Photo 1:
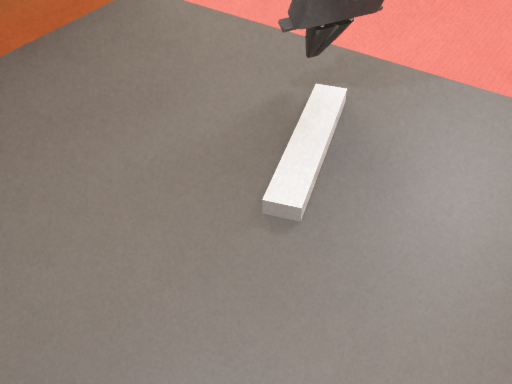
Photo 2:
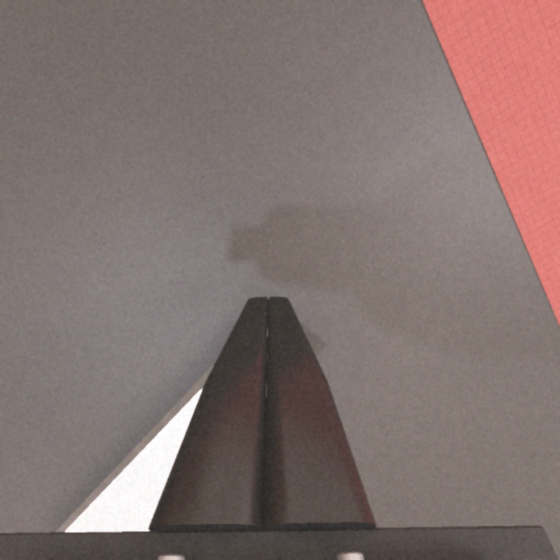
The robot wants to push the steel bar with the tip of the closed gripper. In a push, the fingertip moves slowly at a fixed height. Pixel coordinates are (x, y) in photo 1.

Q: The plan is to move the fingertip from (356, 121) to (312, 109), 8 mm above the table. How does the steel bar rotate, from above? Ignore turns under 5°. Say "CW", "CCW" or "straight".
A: CCW

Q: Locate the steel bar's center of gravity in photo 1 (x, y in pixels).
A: (309, 144)
